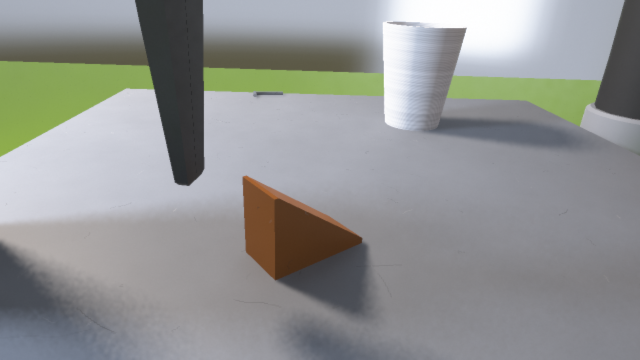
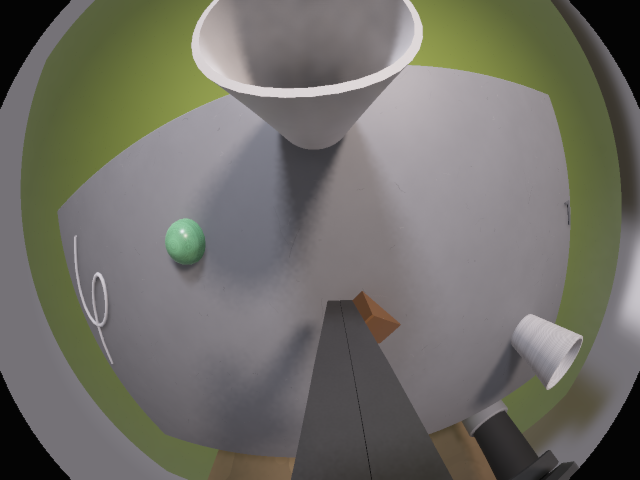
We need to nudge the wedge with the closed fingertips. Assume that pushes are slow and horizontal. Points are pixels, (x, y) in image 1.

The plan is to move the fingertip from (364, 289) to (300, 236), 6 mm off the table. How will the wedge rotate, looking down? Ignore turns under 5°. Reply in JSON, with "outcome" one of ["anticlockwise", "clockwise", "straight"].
{"outcome": "anticlockwise"}
